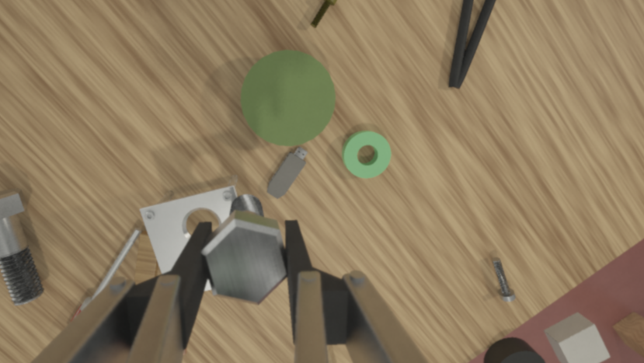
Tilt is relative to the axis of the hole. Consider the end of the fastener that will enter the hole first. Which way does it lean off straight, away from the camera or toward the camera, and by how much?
Away from the camera, 6°
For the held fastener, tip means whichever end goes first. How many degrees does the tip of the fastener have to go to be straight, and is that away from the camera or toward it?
6°, toward the camera
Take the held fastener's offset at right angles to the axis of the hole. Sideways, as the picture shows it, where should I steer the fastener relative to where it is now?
Further left
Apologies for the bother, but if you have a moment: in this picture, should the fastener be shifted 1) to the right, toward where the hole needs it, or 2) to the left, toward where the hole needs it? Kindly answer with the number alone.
2
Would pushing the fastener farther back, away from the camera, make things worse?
No
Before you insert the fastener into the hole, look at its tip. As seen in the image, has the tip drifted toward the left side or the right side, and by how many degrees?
The left side, 2 degrees
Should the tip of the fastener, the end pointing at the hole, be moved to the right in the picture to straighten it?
Yes
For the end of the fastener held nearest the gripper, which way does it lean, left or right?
right
